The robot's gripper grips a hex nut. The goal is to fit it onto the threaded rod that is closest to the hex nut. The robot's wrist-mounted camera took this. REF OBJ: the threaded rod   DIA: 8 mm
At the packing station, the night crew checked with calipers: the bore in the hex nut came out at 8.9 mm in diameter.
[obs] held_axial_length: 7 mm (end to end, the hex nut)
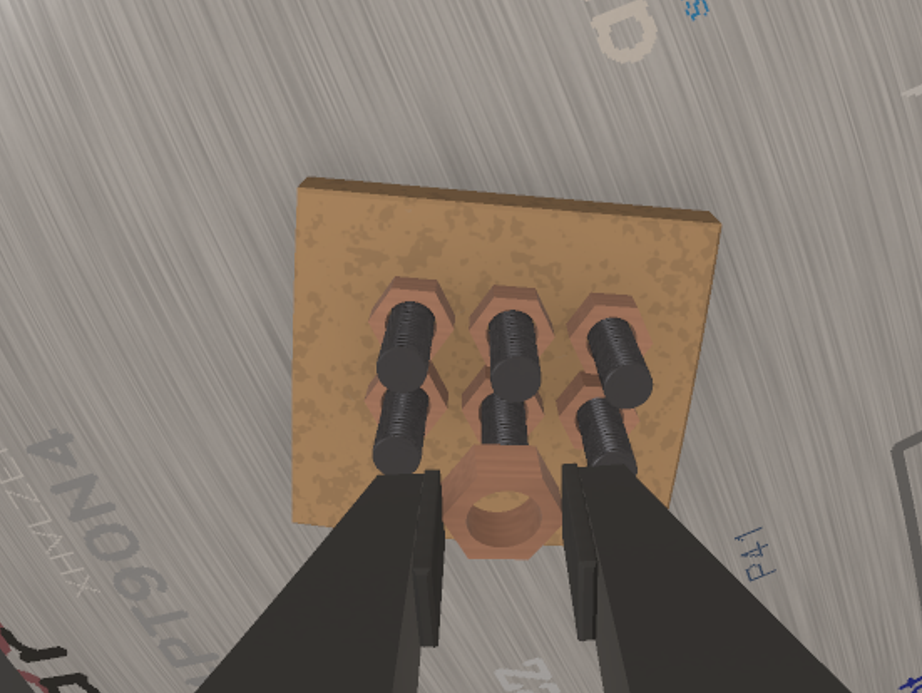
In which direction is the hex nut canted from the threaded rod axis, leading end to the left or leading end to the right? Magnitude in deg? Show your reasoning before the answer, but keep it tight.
Leading end at x=499, y=485
10 mm back along its center line: x=506, y=537
If it were straight, that would be at x=500, y=531
The difference has a component of 5.3 px to the right
At about 8.83 px/mm, that's 5.3 / 8.83 = 0.6 mm
Its tail end leans asin(0.6 / 10) = 3° that way, so its leading end points to the left
Answer: left, 3°
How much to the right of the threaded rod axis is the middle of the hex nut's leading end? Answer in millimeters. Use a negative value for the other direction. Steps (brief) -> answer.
Leading end at x=499, y=485, threaded rod at x=516, y=380
Gap along the axis ≈ 26.7 mm
Pushed straight on, it lands at x=495, y=391
Its miss has a component of 21.2 px to the left
Scale that way ≈ 6.63 px/mm
Offset = 21.2 / 6.63 = 3.2 mm
Answer: -3.2
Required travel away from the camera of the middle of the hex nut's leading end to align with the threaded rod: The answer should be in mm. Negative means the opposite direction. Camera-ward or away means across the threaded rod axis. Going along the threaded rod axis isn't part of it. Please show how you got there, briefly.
Leading end at x=499, y=485, threaded rod at x=516, y=380
Gap along the axis ≈ 26.7 mm
Pushed straight on, it lands at x=495, y=391
Its miss has a component of 9.3 px further from the camera
Scale that way ≈ 5.91 px/mm
Offset = 9.3 / 5.91 = 1.6 mm
Answer: -1.6
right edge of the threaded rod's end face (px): x=541, y=378
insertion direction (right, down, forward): [-0.01, -0.21, 0.98]
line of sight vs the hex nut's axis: 39°
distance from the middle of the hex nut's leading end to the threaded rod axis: 3.6 mm
